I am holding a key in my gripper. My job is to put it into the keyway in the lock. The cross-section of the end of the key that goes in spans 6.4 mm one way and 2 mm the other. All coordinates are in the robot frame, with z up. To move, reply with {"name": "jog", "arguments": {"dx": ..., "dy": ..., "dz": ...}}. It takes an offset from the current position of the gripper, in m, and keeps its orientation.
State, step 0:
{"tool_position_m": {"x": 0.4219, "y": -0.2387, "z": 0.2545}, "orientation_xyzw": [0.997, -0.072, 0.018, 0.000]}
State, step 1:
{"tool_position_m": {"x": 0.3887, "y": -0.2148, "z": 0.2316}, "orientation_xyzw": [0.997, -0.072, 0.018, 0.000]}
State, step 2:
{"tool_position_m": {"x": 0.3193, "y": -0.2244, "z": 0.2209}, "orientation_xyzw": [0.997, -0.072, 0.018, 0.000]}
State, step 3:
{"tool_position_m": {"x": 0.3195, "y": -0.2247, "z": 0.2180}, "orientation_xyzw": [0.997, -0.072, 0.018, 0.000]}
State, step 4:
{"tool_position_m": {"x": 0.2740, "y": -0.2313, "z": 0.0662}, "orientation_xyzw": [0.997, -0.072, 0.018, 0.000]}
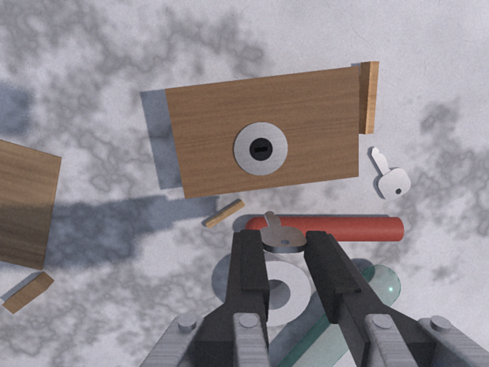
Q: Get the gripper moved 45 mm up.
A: {"name": "jog", "arguments": {"dx": 0.0000, "dy": 0.0000, "dz": 0.0450}}
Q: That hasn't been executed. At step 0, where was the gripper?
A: {"x": 0.4219, "y": -0.2387, "z": 0.2545}
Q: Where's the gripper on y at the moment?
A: -0.2313
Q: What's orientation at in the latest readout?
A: [0.997, -0.072, 0.018, 0.000]
